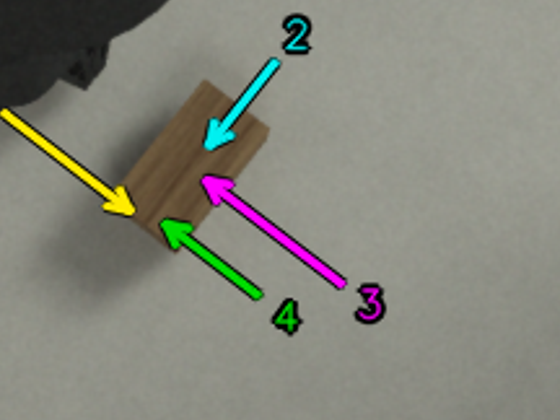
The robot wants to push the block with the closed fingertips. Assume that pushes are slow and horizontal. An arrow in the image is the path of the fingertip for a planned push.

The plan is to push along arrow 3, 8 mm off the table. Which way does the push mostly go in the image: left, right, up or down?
left

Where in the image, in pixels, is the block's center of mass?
(190, 167)

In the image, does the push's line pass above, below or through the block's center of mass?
Through it

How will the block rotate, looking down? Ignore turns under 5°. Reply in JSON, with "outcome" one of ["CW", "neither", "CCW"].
{"outcome": "neither"}
